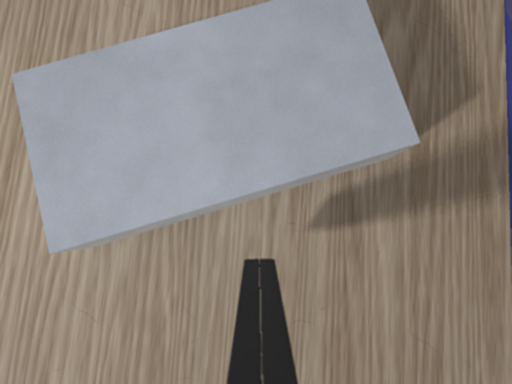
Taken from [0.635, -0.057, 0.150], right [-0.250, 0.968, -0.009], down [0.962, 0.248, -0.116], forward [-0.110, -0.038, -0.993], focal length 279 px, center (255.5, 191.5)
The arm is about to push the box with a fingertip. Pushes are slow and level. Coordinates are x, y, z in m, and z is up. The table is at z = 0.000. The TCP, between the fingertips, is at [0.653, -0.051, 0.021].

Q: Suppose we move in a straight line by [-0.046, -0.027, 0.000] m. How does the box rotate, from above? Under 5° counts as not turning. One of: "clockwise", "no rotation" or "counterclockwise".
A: no rotation

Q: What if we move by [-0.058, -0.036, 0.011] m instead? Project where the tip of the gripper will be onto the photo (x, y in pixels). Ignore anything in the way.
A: [212, 119]

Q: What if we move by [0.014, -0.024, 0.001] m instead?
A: [199, 285]

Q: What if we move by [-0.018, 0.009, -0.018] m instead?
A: [283, 232]
